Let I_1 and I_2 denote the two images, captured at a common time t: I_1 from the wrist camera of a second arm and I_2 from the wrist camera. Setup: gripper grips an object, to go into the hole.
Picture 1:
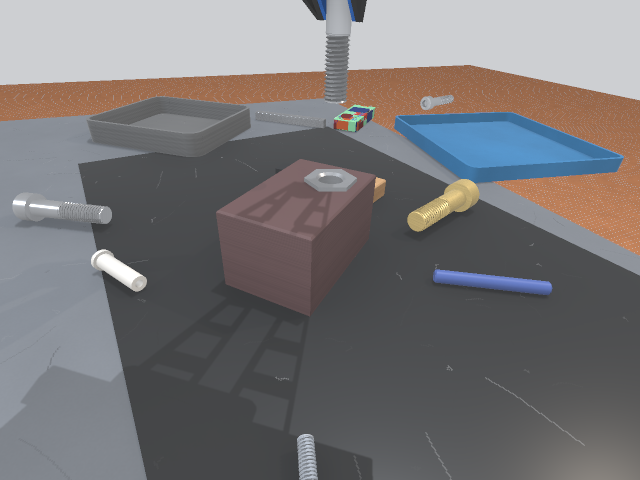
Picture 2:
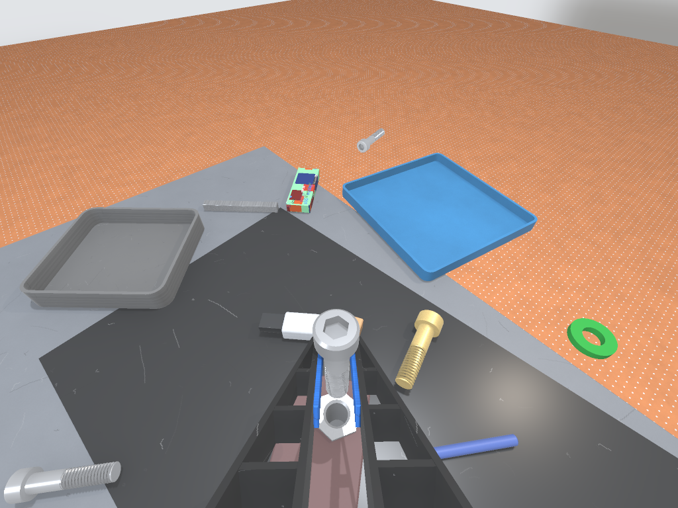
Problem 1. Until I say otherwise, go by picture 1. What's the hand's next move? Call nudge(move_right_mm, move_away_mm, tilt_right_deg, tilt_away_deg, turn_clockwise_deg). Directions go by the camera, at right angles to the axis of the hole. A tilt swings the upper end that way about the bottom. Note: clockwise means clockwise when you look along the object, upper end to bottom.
nudge(-0.4, 0.0, 0, 0, 0)
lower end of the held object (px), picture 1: (335,101)
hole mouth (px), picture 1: (330,177)
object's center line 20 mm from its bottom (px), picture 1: (337,48)
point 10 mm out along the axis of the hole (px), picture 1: (331,157)
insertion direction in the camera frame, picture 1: [-0.03, 0.84, 0.54]
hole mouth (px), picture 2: (336,413)
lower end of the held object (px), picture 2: (337,387)
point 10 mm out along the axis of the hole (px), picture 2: (336,407)
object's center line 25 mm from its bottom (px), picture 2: (336,362)
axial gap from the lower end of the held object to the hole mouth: 34.7 mm
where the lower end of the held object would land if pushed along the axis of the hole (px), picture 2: (337,413)
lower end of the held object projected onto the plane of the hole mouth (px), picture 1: (331,177)
